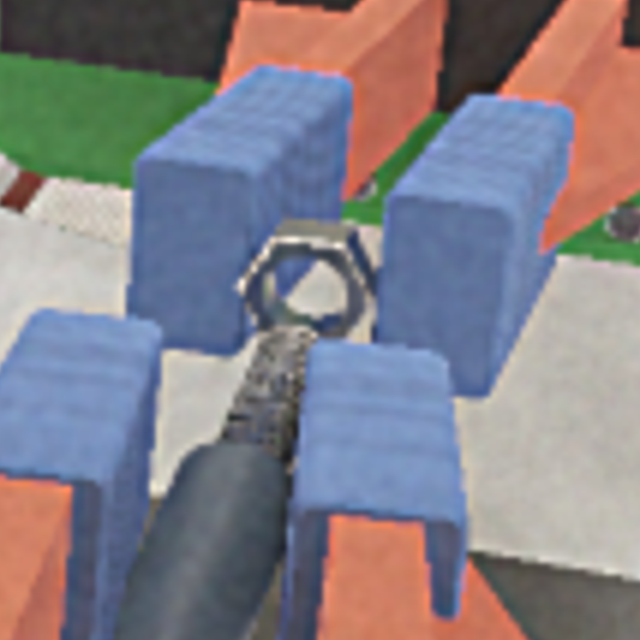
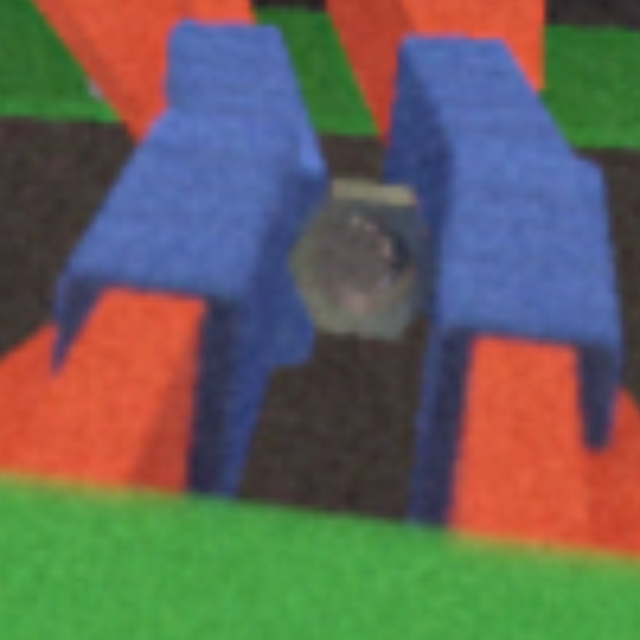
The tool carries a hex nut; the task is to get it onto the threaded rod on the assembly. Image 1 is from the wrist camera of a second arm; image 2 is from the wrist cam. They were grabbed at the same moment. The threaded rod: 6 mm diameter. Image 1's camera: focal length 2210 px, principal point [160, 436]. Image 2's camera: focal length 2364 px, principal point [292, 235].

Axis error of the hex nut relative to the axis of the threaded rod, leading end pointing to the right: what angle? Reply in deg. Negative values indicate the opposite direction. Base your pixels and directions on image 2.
-2
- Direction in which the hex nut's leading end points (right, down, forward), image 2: [0.01, -0.27, 0.96]
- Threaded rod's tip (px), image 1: [296, 353]
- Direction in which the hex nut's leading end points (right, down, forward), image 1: [-0.22, 0.39, -0.89]
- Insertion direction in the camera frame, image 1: [-0.30, 0.65, -0.70]

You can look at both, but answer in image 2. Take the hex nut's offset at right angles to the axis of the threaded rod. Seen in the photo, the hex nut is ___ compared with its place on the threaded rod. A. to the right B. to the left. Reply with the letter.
A

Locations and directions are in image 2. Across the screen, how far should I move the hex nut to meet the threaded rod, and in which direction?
1 mm to the left
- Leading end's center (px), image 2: [363, 247]
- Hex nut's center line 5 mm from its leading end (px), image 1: [314, 277]
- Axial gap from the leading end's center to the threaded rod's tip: 6 mm
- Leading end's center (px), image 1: [304, 297]
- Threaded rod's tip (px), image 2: [351, 260]

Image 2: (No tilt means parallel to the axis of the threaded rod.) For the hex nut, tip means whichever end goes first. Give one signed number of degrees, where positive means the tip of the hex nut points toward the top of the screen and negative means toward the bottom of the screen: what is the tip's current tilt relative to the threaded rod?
19
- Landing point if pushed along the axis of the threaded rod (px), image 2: [365, 251]
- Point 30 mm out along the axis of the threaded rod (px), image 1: [385, 141]
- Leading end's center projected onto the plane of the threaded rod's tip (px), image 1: [284, 343]
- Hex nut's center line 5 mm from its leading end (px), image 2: [364, 267]

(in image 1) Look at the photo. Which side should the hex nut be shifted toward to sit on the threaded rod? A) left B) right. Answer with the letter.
B

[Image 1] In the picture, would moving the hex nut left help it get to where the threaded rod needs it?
No
